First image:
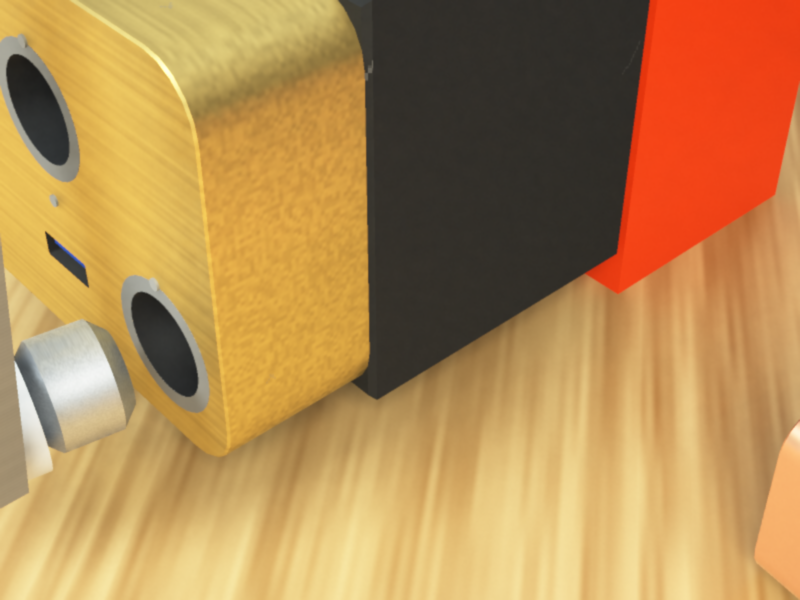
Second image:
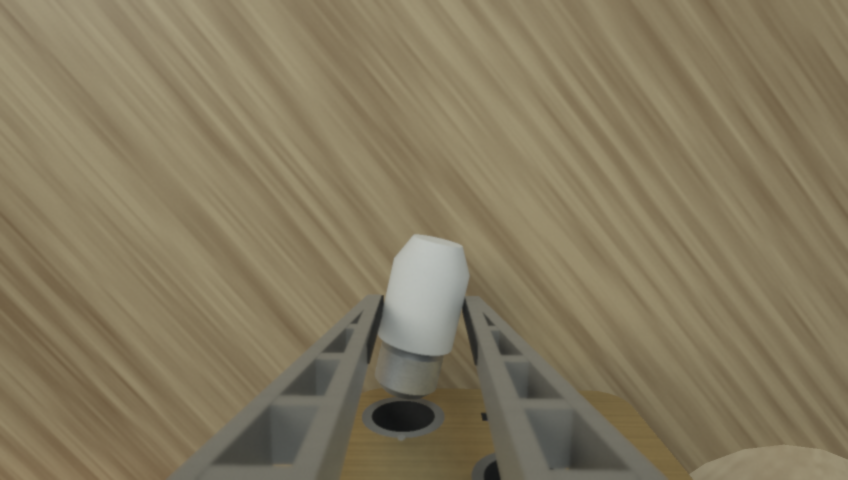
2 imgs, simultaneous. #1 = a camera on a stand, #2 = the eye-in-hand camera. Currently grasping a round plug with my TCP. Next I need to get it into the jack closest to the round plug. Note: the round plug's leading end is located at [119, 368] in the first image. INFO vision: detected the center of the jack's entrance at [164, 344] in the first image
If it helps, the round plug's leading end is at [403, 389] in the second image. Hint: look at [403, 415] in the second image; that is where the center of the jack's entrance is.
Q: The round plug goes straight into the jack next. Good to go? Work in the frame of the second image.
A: Not yet. Tilt the round plug's rear end 12° left, pivoting on its tip. Then push it straight in.
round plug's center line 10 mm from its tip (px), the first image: [53, 393]
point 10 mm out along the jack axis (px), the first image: [105, 375]
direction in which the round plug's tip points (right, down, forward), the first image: [0.87, -0.34, 0.36]
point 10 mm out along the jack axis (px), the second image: [403, 380]
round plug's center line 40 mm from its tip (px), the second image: [436, 245]
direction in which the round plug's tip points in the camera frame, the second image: [-0.22, 0.97, 0.12]
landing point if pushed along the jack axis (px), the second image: [403, 415]
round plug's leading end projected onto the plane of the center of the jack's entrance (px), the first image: [164, 344]
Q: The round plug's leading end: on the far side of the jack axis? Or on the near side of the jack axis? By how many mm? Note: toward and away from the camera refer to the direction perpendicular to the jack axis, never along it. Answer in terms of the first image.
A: 0.0 mm
